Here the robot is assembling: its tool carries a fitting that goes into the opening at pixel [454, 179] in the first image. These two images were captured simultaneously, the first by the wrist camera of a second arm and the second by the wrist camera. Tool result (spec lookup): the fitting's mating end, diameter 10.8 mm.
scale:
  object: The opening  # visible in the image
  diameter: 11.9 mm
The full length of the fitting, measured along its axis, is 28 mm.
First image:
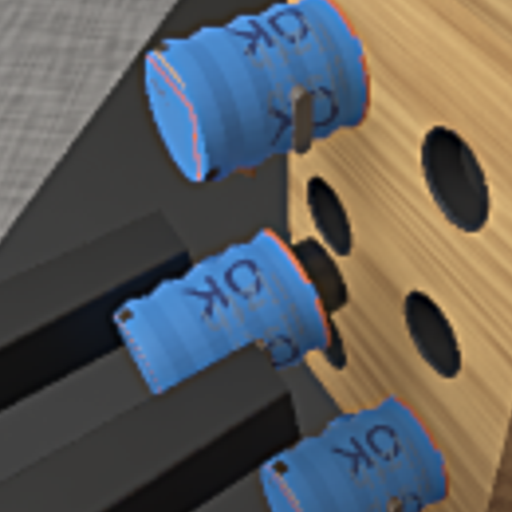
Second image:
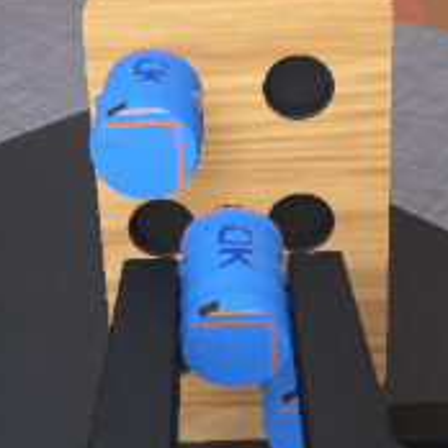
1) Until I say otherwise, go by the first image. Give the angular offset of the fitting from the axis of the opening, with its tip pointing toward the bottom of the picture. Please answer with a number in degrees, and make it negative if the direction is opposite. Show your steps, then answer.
Tip at (328, 270)
20 mm back along its center line: (199, 341)
If it were straight, that would be at (197, 328)
The difference has a component of 13.0 px toward the bottom of the picture
At about 7.66 px/mm, that's 13.0 / 7.66 = 1.7 mm
Its back end leans asin(1.7 / 20) = 5° that way, so its tip points toward the top of the picture
=> -5
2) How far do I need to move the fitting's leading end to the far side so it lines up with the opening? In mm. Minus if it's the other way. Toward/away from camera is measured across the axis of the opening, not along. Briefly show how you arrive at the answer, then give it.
The first image: tip at (328, 270), opening at (454, 179)
The second image: tip at (231, 227), opening at (298, 87)
Let g be the gap along the axis, d the offset away from the first image's camera, and s the offset downward in the first image
s ≈ 4.1 mm
In the first image it looks 20.4 mm out along the axis: 0.87 g + 0.5 d - 0.01 s = 20.4
In the second image it looks -17.3 mm across the axis (right is positive): -0.75 d + 0.66 s = -17.3
Solving: g = 8.2 mm, d = 26.7 mm
=> -26.7
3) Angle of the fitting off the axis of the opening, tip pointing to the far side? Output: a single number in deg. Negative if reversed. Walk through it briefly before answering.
Tip at (328, 270)
20 mm back along its center line: (199, 341)
If it were straight, that would be at (197, 328)
The difference has a component of 3.7 px to the far side
At about 1.81 px/mm, that's 3.7 / 1.81 = 2.0 mm
Its back end leans asin(2.0 / 20) = 6° that way, so its tip points to the near side
=> -6
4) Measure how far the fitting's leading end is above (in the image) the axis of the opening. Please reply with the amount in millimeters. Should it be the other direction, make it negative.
-4.1
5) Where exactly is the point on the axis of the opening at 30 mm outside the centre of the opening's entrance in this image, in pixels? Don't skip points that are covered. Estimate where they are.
(223, 278)
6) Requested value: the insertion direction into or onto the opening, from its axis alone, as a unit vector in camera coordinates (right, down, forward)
[0.86, -0.38, 0.35]
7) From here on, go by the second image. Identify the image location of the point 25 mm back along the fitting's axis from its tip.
(235, 333)
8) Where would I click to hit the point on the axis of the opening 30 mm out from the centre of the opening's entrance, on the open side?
(316, 169)
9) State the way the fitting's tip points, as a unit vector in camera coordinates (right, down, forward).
[-0.02, -0.43, 0.90]
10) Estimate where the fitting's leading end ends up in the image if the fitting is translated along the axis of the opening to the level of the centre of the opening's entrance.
(230, 202)
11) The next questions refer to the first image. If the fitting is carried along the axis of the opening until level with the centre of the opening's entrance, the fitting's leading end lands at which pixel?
(379, 247)
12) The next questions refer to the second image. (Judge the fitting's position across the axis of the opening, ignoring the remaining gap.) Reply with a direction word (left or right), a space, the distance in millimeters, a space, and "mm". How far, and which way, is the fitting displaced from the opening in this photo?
left 15.0 mm
